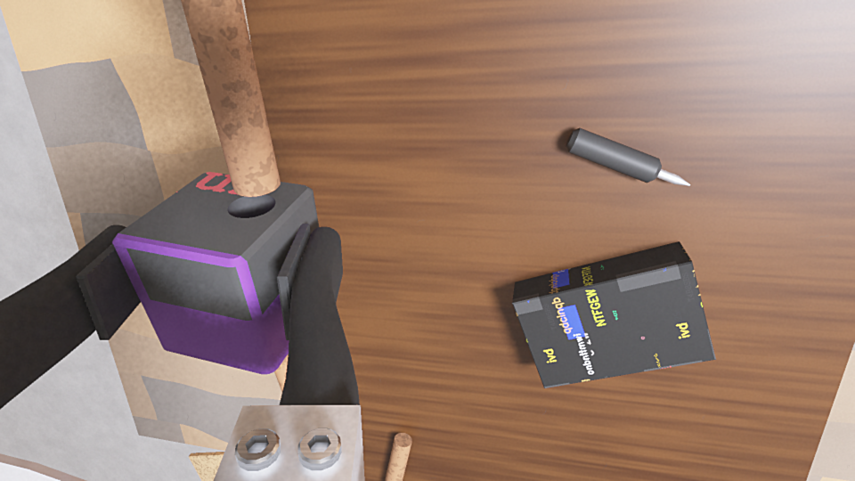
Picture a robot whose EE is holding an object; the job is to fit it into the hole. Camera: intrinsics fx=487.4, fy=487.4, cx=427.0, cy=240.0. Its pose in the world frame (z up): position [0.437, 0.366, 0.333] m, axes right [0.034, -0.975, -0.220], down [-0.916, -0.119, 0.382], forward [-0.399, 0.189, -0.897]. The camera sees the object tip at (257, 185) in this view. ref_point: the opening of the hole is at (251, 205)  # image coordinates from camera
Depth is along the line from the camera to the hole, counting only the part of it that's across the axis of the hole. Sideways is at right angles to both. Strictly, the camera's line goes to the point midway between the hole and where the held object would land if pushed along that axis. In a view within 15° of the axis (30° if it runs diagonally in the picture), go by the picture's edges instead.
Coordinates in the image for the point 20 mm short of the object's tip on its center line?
(237, 105)

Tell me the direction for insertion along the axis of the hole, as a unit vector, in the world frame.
[-0.98, 0.00, -0.21]

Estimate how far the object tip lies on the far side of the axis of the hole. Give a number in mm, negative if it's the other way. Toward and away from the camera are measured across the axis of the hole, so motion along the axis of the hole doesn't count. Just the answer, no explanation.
1.4

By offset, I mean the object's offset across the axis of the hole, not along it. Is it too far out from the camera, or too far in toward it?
Too far out from the camera, 1.4 mm.

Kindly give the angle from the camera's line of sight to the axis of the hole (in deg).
61

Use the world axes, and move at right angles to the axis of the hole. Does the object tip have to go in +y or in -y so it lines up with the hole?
+y

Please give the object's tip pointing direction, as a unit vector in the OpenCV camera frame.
[0.01, 0.81, 0.58]

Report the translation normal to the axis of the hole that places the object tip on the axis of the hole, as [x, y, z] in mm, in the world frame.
[-0.5, 1.1, 2.5]

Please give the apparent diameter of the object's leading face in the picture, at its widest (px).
47

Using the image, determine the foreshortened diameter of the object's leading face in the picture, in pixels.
21

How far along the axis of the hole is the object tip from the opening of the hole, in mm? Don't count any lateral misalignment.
4.5 mm

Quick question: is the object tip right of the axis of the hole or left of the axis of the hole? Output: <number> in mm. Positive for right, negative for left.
2.4

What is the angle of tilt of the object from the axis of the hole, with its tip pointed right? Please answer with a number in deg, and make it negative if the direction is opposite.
0
